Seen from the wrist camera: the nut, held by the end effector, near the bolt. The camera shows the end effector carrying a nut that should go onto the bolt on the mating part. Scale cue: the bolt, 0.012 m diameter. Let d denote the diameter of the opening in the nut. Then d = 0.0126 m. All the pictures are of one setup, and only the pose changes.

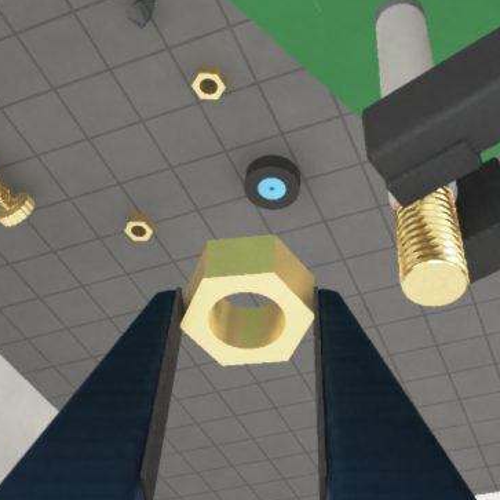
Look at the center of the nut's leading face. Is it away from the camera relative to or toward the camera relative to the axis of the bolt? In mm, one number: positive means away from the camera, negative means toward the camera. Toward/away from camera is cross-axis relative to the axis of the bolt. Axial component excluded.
-3.3

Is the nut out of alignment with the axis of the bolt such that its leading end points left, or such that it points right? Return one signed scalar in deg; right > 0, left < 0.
-3

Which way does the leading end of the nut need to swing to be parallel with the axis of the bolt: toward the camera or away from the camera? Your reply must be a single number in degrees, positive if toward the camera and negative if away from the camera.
6
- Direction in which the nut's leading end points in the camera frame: [0.00, -0.57, 0.82]

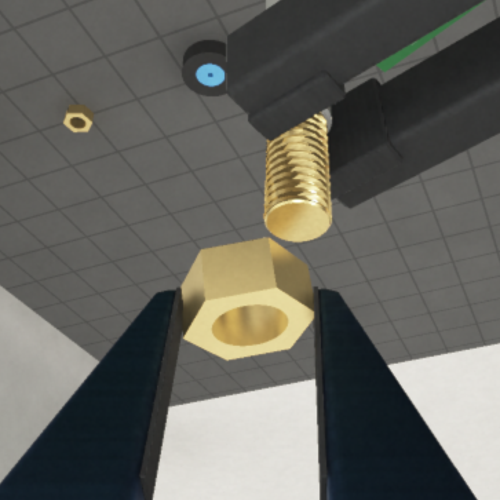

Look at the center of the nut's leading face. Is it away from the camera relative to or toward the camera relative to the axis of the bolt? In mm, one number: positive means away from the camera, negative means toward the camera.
5.2

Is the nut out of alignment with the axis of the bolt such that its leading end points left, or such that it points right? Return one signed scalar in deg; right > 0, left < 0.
-8

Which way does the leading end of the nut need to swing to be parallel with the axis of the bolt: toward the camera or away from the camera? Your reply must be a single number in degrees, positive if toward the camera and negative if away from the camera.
1
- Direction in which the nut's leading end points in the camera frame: [-0.14, -0.76, 0.64]

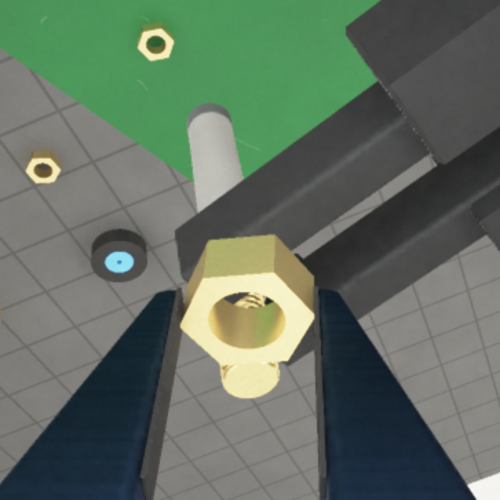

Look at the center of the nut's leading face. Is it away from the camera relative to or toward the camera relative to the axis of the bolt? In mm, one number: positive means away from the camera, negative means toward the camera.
-31.2

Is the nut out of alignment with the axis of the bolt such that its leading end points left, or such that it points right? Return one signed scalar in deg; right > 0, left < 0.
9

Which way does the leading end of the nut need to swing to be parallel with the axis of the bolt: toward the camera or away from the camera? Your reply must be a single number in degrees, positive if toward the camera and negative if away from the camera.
3
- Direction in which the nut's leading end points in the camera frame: [0.00, -0.57, 0.82]

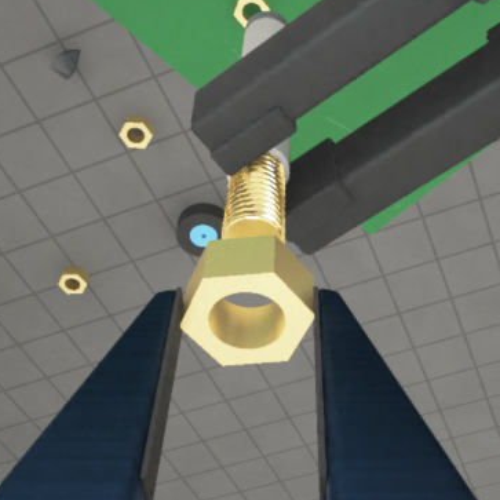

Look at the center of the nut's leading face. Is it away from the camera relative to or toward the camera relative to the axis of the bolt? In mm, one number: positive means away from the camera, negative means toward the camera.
0.0

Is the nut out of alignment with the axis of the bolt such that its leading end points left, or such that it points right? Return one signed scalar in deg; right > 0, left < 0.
0

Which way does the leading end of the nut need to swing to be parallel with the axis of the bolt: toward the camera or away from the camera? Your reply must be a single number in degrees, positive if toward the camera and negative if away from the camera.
0
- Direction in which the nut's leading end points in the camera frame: [0.00, -0.57, 0.82]

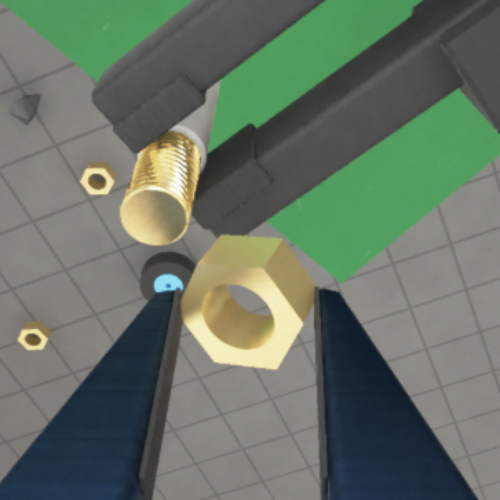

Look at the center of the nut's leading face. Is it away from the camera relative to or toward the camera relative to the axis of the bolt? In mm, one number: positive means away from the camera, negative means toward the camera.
8.3

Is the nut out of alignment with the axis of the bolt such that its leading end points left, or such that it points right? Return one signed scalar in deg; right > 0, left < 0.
19
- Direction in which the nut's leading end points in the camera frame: [0.30, -0.44, 0.85]

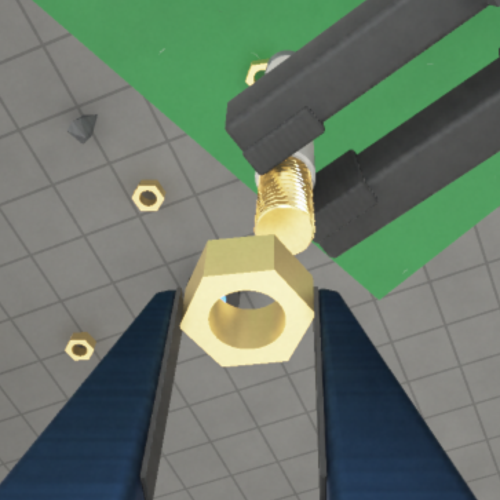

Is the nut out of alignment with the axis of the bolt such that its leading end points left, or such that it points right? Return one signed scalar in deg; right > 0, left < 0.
-2

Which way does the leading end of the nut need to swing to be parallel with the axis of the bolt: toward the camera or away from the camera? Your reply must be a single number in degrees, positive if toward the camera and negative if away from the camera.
-5
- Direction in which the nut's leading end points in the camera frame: [-0.02, -0.54, 0.84]

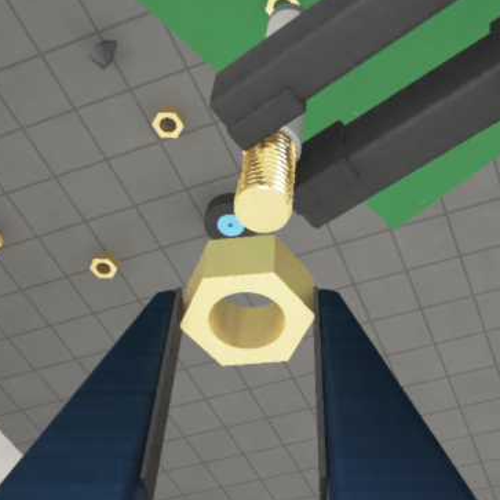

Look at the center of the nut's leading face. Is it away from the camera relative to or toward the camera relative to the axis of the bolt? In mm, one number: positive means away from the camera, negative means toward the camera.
-2.3

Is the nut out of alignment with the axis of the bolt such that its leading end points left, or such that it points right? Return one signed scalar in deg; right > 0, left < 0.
-3

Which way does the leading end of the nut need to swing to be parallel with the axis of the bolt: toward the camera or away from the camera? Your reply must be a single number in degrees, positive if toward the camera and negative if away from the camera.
0
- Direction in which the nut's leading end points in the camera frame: [0.00, -0.57, 0.82]

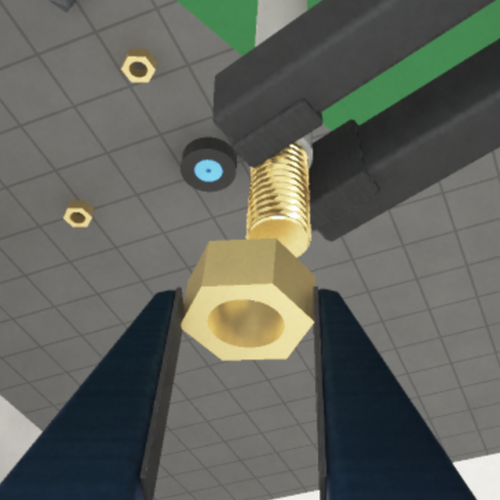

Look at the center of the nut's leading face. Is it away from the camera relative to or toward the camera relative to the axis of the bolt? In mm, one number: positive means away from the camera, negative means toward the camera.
0.3

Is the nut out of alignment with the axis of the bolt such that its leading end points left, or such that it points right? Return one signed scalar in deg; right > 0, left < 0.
2

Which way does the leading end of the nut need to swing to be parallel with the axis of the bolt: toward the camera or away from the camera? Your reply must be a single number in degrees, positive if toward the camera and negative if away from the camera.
-2
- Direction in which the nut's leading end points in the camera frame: [0.04, -0.68, 0.73]
